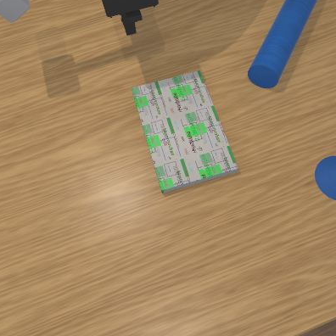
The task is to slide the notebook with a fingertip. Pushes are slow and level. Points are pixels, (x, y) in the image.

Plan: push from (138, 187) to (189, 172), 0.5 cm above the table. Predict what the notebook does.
It slides, and turns counterclockwise by about 20° (seen from above).

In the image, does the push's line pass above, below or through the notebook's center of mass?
Below it

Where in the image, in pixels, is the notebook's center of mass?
(181, 128)

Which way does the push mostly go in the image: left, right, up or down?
right
